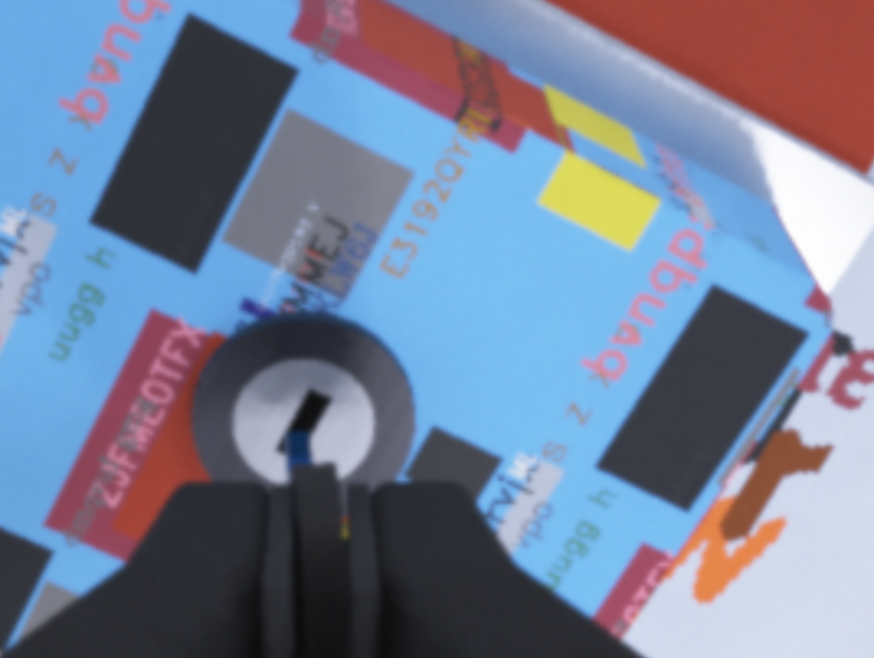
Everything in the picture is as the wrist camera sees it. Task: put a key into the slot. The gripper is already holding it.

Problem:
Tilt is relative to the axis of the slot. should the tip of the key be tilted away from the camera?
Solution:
yes

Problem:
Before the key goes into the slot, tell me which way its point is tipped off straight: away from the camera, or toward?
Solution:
Toward

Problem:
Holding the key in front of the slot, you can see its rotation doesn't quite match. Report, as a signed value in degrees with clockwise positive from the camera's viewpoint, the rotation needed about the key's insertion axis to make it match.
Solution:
+27.3 degrees

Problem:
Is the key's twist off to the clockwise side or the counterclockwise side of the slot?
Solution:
counterclockwise

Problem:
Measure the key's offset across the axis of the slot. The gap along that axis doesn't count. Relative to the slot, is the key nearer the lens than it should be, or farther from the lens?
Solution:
Nearer

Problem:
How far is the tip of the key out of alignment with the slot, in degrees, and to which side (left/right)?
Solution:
3.5 degrees, left
